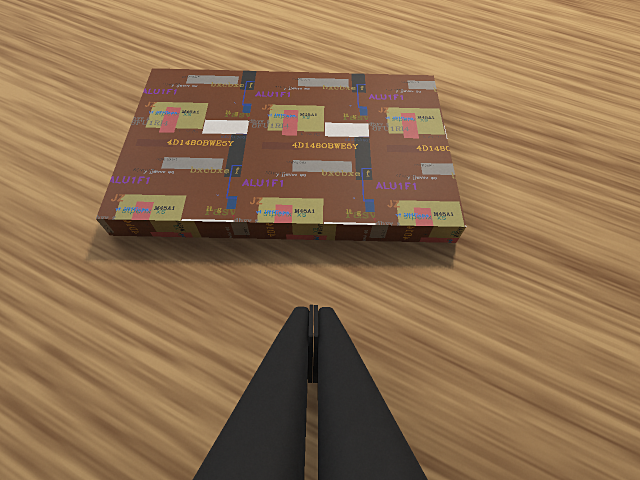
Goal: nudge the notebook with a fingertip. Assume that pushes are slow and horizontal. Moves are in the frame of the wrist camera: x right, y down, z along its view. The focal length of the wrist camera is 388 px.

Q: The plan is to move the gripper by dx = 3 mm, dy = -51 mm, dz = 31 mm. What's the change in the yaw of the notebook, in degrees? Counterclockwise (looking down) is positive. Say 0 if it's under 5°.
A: 8

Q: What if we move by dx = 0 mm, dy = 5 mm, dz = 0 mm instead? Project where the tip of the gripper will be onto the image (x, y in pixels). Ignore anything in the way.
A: (313, 341)

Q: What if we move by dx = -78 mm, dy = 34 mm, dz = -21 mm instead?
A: (26, 469)

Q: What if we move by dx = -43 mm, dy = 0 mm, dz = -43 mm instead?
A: (112, 369)
